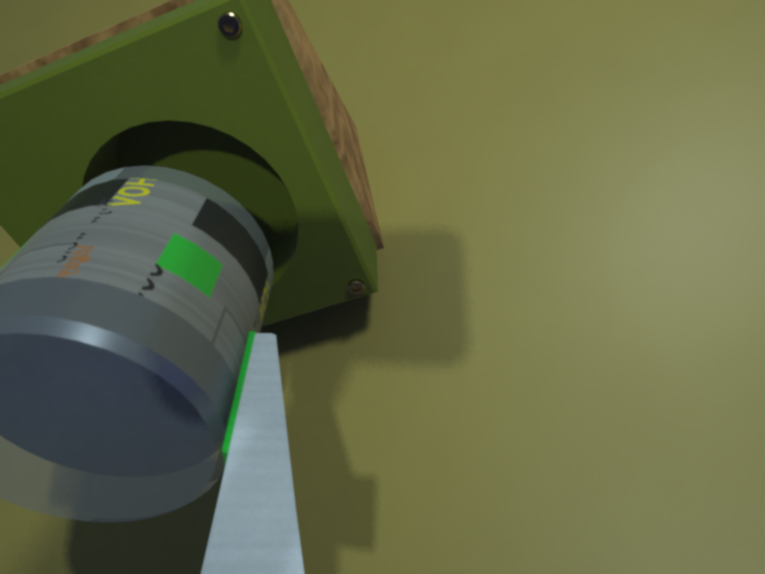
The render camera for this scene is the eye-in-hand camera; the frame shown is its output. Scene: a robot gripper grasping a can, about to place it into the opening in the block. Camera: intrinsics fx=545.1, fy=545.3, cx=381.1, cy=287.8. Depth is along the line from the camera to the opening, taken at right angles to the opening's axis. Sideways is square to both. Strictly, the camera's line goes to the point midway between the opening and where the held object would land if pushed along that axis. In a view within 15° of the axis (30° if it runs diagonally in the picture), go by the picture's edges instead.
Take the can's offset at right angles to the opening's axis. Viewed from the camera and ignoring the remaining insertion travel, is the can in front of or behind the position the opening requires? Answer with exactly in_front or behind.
behind

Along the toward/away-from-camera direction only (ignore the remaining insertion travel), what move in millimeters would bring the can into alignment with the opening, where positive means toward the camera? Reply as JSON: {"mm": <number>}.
{"mm": 3.4}

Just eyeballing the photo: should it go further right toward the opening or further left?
It should go further right.

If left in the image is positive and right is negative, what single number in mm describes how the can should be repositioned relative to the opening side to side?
-0.8 mm

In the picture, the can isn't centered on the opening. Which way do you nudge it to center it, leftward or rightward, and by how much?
Rightward, 0.8 mm
